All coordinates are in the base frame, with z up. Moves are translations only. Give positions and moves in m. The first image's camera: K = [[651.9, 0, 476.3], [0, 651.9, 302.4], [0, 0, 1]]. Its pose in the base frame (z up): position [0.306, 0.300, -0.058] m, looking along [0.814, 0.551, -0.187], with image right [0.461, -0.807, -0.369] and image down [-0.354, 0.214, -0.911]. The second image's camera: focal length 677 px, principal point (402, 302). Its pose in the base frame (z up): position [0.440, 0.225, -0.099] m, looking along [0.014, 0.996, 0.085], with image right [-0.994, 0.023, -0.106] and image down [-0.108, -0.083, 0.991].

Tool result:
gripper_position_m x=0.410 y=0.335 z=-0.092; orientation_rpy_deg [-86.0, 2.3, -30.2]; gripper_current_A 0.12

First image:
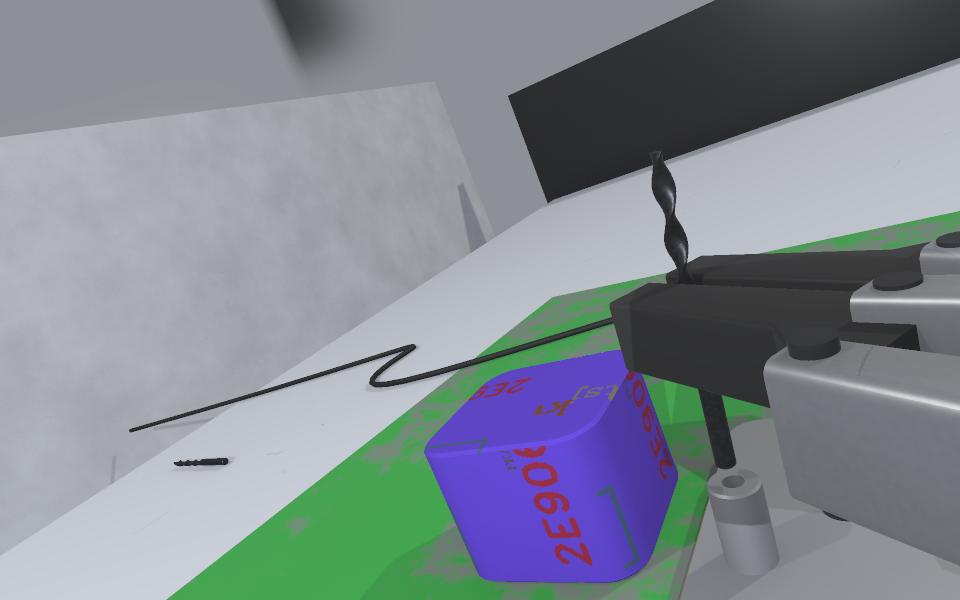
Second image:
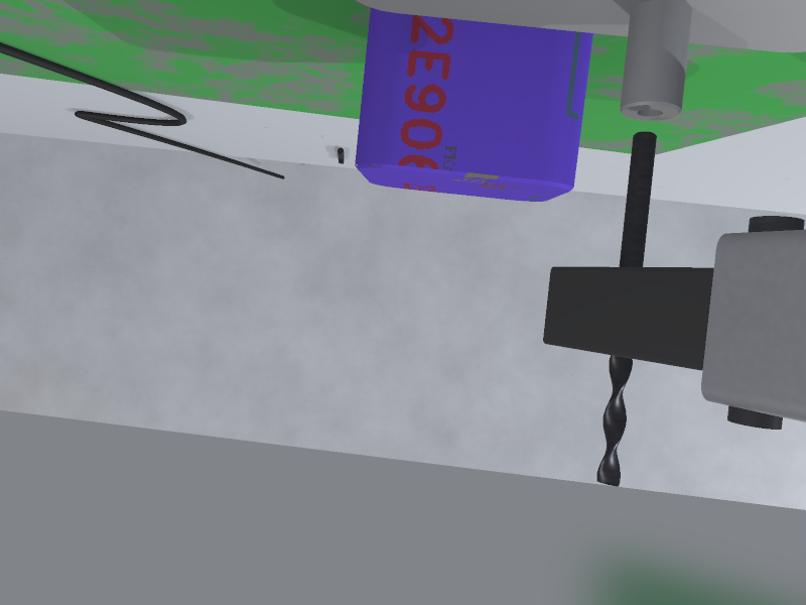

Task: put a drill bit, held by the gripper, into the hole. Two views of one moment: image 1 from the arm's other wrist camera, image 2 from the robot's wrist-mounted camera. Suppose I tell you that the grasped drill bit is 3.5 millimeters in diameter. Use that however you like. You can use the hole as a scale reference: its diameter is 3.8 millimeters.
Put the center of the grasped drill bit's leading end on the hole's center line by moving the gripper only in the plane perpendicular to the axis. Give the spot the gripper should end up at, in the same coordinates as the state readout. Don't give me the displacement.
x=0.410 y=0.334 z=-0.092
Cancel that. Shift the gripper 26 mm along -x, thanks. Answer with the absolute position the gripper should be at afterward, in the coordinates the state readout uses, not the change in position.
x=0.384 y=0.335 z=-0.092
